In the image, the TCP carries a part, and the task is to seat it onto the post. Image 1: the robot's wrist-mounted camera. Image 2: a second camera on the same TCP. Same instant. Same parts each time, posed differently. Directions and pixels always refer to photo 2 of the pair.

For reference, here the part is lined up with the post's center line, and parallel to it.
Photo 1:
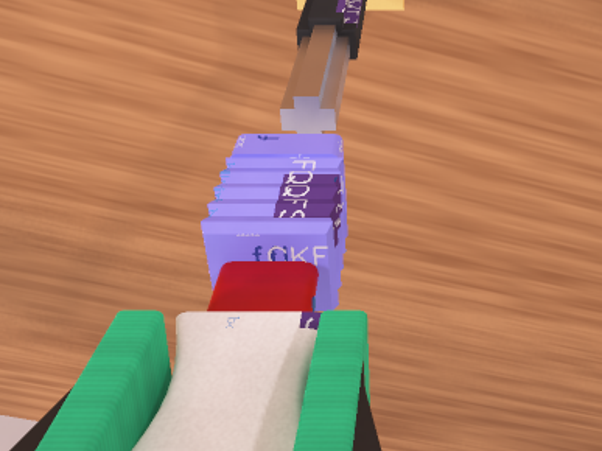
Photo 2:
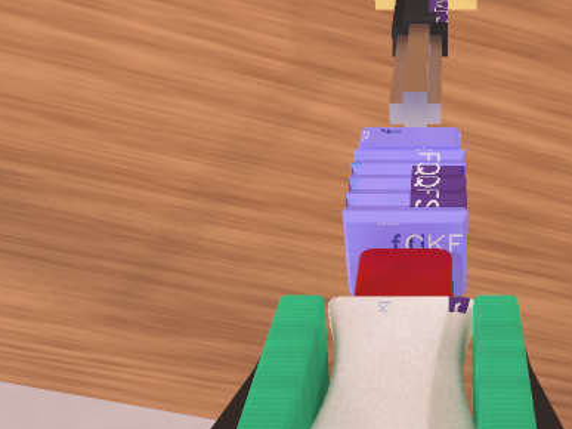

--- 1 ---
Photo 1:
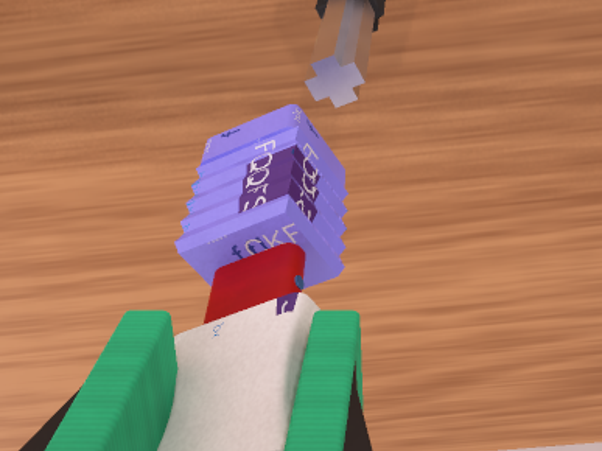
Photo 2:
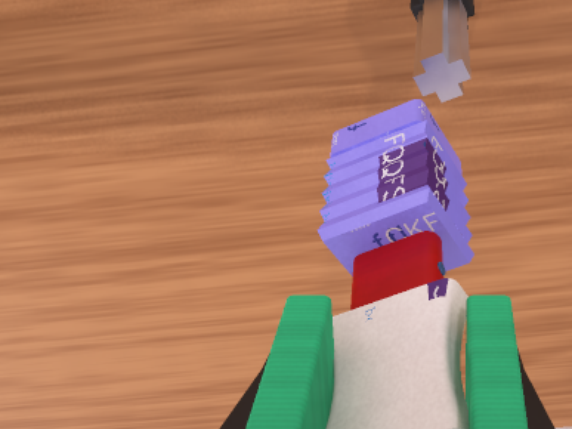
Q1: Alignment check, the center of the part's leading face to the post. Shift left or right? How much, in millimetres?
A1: Right, 10 mm
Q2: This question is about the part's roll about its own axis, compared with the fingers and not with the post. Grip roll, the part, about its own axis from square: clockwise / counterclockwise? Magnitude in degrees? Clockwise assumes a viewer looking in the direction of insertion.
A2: Counterclockwise, 25°
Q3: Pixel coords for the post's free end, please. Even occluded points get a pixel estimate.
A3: (442, 78)
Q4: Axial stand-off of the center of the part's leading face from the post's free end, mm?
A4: 27 mm

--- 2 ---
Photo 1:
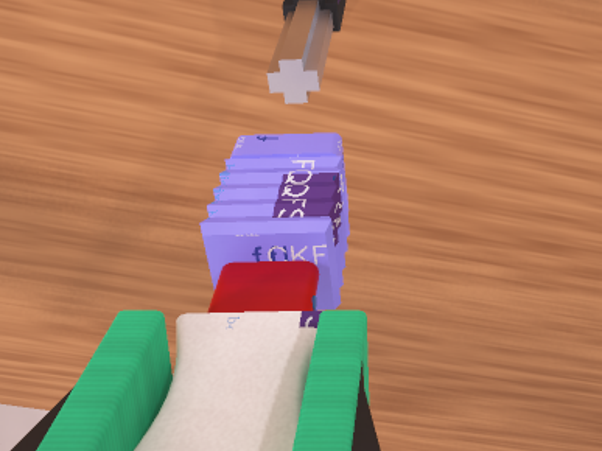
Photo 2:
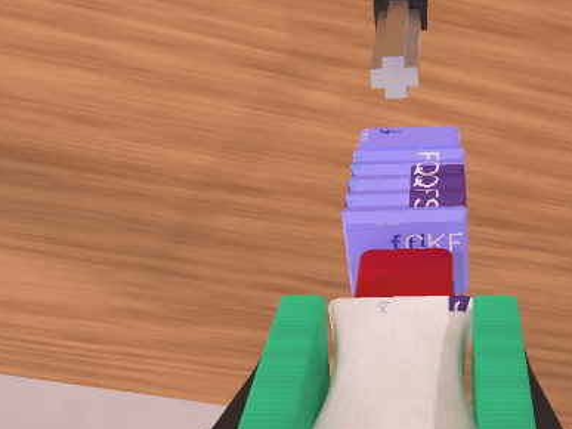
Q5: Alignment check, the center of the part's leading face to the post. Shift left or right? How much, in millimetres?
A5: Left, 7 mm
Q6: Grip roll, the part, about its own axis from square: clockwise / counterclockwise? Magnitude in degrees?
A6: Counterclockwise, 2°
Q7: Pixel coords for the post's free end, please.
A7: (394, 77)
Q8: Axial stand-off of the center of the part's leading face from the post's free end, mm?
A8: 45 mm
